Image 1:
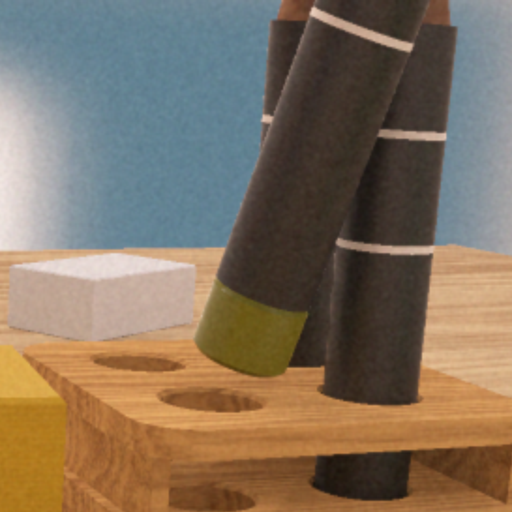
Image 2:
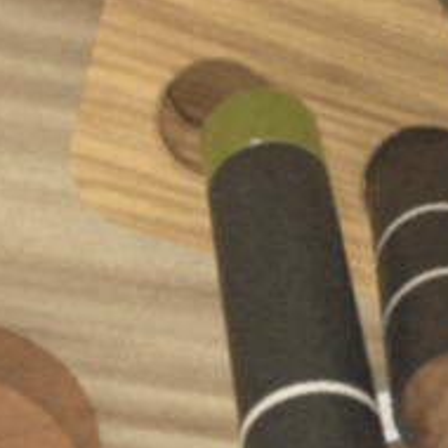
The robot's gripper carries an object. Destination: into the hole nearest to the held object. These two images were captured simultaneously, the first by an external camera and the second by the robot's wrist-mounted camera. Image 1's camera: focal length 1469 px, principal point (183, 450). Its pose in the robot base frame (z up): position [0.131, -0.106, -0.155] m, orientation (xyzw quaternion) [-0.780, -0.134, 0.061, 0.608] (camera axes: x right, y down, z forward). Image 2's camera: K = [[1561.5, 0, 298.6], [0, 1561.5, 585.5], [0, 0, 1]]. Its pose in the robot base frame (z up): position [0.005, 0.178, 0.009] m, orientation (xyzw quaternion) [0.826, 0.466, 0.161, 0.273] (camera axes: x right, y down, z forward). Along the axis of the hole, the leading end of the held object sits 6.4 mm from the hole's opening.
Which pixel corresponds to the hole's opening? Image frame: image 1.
(211, 399)
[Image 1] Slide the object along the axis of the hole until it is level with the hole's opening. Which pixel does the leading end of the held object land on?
(234, 395)
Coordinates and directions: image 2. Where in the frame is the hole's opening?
(218, 123)
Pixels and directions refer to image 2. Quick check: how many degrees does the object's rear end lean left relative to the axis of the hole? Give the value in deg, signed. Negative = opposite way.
-8
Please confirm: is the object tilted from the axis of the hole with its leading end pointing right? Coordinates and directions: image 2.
no
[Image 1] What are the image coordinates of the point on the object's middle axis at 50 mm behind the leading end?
(344, 76)
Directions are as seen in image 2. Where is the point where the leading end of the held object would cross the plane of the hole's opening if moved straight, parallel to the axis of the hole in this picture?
(259, 120)
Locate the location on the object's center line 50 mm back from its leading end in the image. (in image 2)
(304, 391)
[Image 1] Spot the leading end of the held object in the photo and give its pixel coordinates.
(237, 358)
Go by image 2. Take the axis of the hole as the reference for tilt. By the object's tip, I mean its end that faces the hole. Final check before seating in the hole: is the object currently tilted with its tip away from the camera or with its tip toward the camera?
It is tilted with its tip 15° toward the camera.
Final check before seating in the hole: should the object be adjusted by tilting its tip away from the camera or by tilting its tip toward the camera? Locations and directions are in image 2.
It should be adjusted by tilting its tip 15° away from the camera.
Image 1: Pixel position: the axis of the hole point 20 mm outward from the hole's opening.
(220, 281)
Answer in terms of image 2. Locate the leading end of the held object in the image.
(259, 136)
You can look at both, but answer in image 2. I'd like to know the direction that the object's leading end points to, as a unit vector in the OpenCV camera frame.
[-0.12, -0.79, 0.61]
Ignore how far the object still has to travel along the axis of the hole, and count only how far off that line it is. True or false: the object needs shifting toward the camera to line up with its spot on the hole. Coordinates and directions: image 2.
False
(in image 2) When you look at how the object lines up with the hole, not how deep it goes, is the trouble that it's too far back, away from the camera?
No
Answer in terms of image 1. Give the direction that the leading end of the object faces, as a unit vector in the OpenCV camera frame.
[-0.33, 0.88, 0.35]
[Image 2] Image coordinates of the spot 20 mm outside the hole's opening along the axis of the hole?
(214, 177)
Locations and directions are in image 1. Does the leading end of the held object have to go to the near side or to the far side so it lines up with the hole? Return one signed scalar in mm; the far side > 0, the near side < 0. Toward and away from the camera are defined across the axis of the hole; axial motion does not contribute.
-4
